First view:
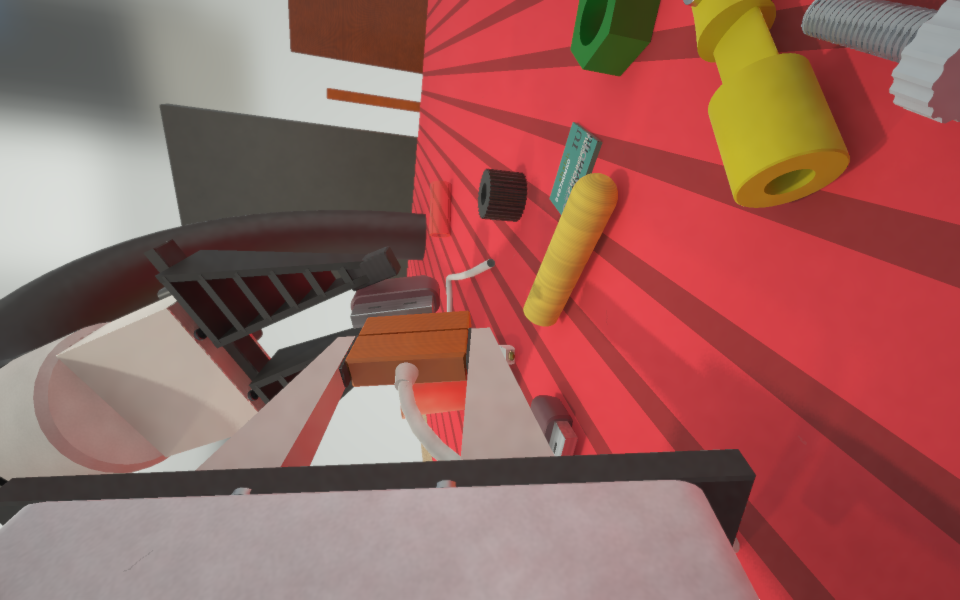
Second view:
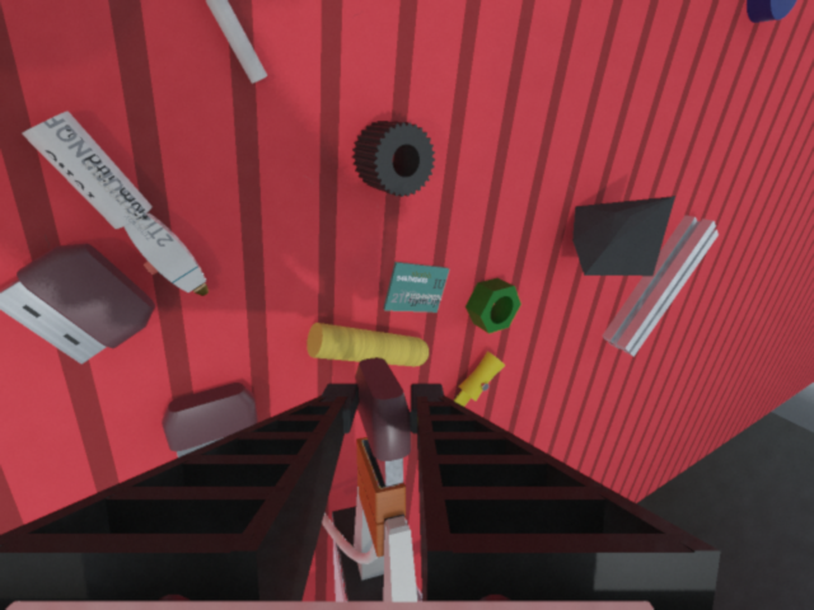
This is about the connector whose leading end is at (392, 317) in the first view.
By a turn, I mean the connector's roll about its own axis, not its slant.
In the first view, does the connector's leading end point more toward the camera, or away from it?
Toward

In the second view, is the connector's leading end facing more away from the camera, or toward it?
Away

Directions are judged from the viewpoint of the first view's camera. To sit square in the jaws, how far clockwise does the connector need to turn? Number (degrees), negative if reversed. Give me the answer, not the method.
-17.6
